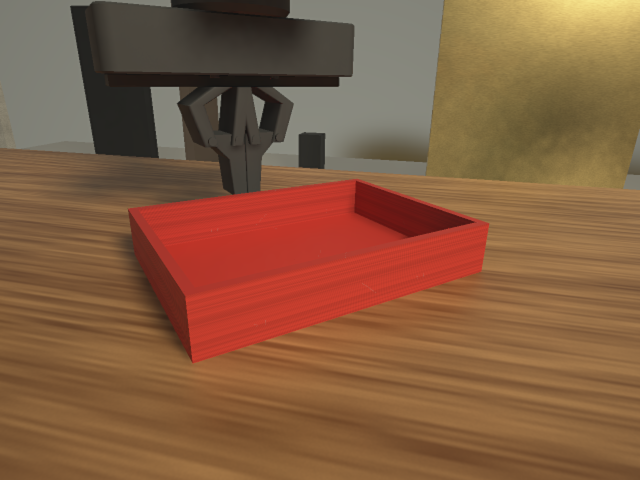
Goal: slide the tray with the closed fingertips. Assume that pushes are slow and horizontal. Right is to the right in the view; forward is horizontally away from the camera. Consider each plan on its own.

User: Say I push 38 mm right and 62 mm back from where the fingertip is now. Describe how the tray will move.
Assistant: It slides along with almost no turn.

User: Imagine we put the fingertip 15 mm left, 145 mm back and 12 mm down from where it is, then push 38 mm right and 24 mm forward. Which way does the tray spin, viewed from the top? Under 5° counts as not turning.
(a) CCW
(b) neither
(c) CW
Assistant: a

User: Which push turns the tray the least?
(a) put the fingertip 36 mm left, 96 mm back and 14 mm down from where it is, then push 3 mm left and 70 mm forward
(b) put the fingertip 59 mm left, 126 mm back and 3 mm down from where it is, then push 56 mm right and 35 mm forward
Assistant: (b)

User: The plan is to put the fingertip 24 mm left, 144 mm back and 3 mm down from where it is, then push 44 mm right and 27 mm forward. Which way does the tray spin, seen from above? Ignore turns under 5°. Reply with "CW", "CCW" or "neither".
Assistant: CCW

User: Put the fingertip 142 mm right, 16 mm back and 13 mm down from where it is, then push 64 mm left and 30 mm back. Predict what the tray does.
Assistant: It slides along with almost no turn.

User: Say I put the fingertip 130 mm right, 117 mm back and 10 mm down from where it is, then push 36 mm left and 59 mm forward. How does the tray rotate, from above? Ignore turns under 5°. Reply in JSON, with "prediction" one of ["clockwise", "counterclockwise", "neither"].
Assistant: {"prediction": "counterclockwise"}

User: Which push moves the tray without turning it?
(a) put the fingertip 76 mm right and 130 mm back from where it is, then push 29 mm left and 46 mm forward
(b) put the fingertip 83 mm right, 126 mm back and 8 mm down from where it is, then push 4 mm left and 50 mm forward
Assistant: (a)

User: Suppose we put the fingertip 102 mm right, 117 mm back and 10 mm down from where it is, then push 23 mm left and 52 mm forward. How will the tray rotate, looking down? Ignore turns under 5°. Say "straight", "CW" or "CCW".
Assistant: CCW

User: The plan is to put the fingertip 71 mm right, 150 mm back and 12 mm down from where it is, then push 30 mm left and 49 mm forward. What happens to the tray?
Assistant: It slides, and turns clockwise by about 5° (seen from above).
